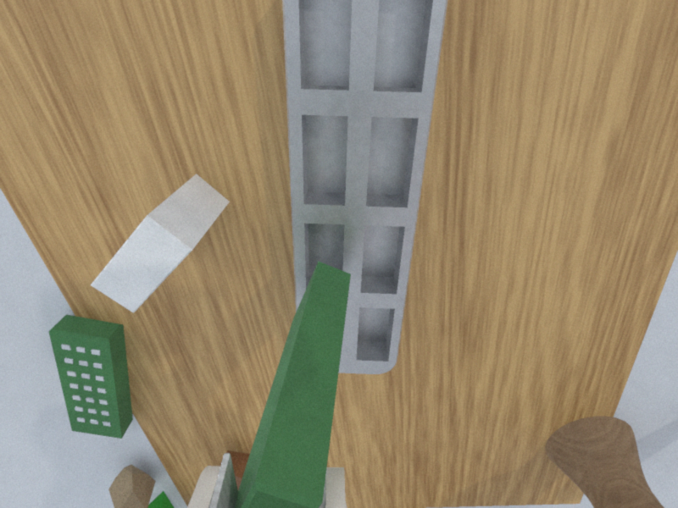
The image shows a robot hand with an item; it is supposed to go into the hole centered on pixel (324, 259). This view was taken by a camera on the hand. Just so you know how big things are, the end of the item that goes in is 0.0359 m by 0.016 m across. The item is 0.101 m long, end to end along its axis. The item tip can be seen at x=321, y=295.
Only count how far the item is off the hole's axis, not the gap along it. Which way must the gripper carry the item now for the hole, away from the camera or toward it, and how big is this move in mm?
Toward the camera, 13.1 mm.
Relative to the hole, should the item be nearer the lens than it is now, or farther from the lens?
Nearer
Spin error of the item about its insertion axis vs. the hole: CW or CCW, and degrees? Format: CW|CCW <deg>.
CW 21
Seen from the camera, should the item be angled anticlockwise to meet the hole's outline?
Yes
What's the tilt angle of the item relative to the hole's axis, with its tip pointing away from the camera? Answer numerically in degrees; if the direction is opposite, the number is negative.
+1
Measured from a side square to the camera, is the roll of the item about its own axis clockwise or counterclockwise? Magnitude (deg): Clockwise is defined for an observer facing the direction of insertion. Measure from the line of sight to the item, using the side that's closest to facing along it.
10° clockwise
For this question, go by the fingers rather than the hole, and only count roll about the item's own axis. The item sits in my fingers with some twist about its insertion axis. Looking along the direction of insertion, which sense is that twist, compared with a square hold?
Clockwise
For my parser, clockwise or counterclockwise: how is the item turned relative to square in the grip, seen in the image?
clockwise
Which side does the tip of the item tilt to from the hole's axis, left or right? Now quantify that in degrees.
4° right
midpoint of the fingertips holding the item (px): x=277, y=473
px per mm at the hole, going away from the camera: 1.7
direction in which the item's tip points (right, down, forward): [0.09, -0.48, 0.87]
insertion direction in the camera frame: [0.03, -0.50, 0.87]
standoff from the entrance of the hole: 12.0 mm
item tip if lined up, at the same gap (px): x=322, y=272
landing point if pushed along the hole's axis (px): x=323, y=281
